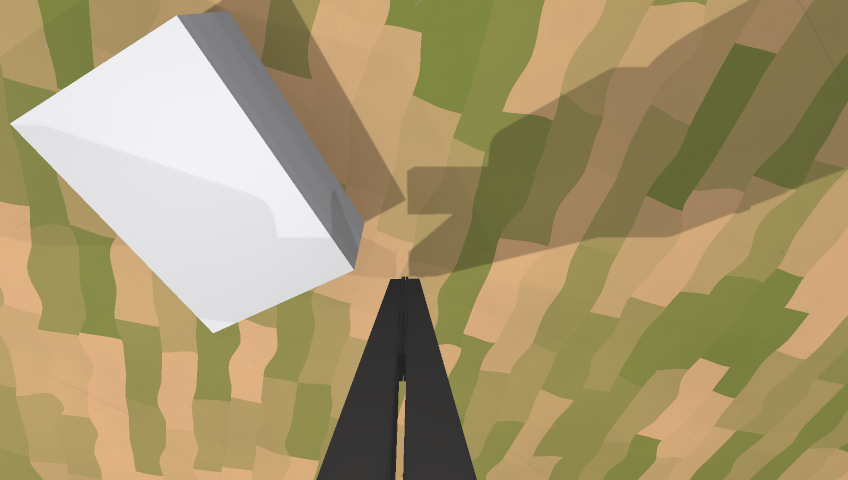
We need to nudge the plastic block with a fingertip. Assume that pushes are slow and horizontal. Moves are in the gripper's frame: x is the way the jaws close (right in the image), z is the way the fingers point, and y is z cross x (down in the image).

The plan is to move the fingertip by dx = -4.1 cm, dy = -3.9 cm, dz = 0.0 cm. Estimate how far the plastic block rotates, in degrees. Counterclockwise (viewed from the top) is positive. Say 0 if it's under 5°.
10

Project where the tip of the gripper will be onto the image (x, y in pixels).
(278, 193)

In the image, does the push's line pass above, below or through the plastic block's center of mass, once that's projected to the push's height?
Above it

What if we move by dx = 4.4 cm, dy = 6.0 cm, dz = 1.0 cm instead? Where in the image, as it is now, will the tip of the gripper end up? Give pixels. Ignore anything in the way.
(504, 383)

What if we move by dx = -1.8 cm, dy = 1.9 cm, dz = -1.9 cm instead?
(353, 364)
